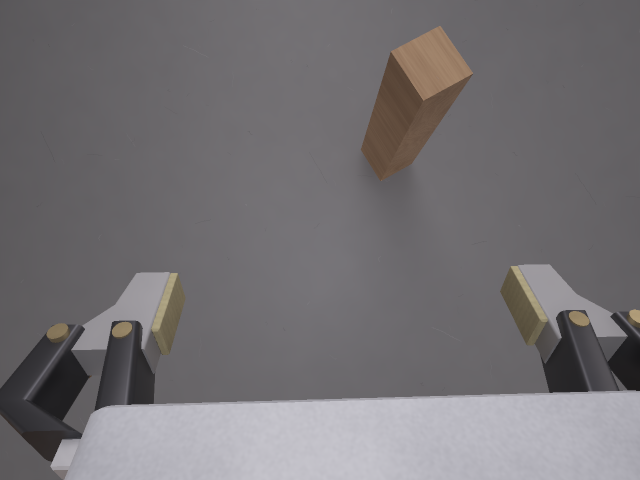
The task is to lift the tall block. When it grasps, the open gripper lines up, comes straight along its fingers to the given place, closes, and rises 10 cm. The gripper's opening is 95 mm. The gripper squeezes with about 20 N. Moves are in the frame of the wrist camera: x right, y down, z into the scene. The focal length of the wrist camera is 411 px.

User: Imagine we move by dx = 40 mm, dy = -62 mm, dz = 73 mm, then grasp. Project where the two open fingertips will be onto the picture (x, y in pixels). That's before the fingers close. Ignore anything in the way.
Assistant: (320, 135) and (520, 133)

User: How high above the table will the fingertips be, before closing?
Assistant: 88 mm

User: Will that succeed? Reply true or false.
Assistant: false
